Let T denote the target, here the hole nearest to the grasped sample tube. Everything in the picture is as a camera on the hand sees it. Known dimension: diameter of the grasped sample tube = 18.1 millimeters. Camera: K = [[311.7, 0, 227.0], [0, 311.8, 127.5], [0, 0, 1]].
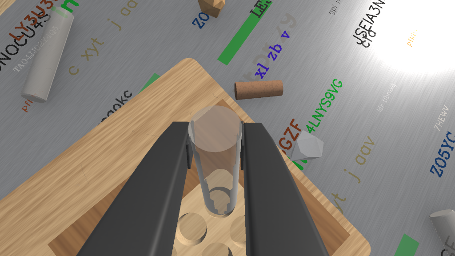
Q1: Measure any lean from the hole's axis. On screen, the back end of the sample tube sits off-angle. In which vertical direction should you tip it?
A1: Down
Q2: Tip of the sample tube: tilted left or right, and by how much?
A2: Right by 4°
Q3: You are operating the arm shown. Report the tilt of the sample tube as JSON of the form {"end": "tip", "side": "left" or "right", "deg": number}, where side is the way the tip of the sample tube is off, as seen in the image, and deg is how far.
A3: {"end": "tip", "side": "right", "deg": 4}
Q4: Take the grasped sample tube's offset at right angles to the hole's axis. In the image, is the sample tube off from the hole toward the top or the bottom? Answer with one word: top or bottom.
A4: top
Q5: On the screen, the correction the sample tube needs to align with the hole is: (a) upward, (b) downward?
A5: (b) downward
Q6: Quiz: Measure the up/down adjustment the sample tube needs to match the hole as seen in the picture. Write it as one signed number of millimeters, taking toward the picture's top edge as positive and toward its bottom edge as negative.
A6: -1.4 mm
